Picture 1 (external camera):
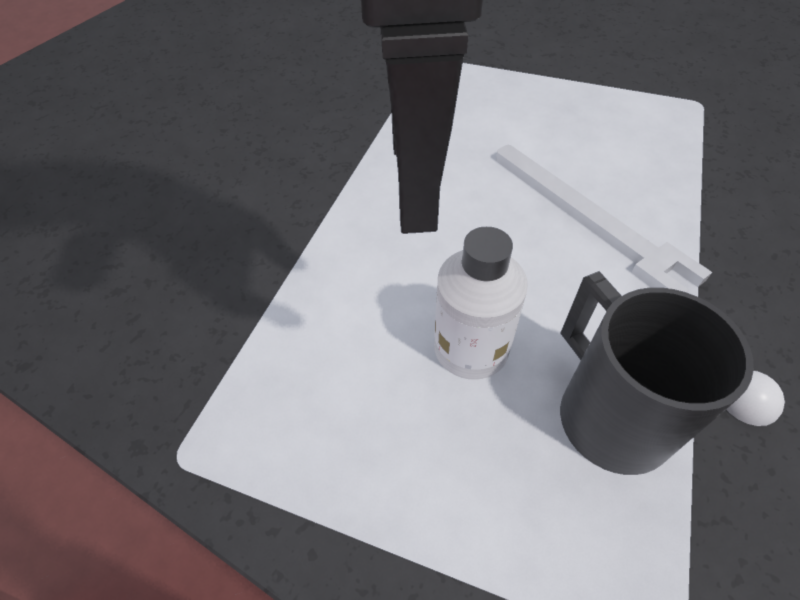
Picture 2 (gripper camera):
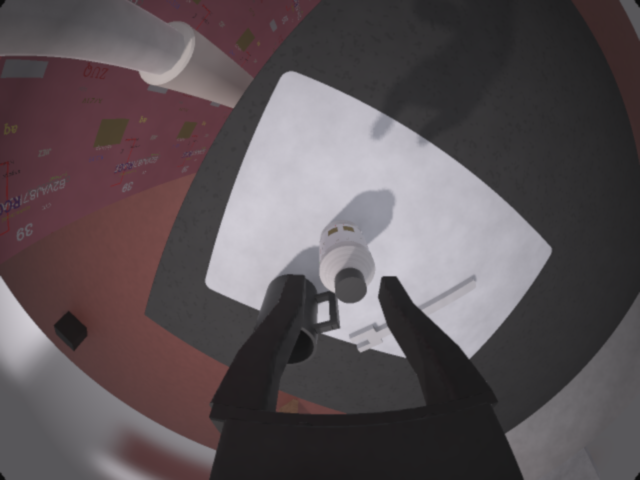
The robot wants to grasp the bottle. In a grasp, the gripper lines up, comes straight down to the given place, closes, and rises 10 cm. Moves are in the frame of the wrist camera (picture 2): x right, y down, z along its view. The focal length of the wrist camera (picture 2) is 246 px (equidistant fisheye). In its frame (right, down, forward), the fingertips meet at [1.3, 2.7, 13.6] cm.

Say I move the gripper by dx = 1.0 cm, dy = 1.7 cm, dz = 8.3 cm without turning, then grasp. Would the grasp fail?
No.

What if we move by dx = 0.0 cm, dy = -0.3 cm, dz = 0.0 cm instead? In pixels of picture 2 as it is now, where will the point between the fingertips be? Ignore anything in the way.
[343, 281]

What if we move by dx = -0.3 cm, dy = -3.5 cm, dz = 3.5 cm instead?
[333, 228]
